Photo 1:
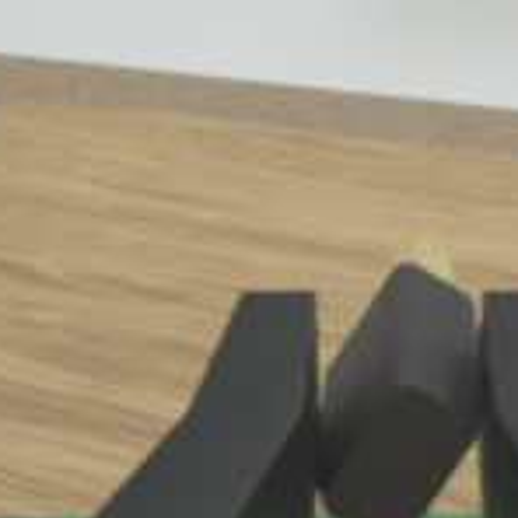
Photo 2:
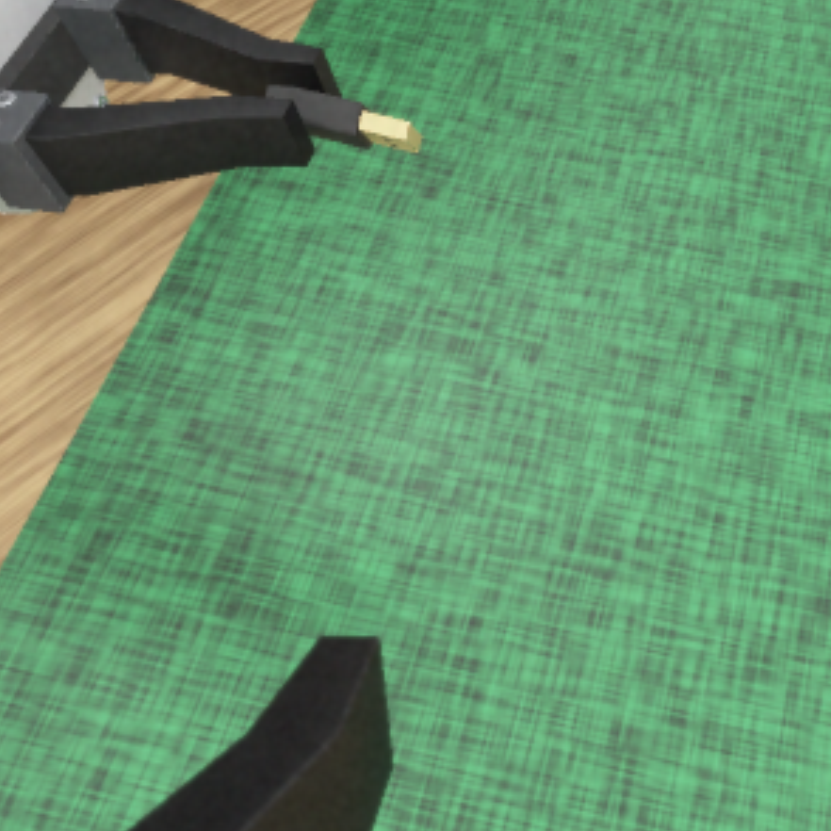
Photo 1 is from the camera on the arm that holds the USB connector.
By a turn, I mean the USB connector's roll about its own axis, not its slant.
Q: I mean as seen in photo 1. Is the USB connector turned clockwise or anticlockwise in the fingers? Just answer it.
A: Clockwise
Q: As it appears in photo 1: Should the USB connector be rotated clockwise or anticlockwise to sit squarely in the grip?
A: Anticlockwise
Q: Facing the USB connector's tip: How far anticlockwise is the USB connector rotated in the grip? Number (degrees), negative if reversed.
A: 31.7
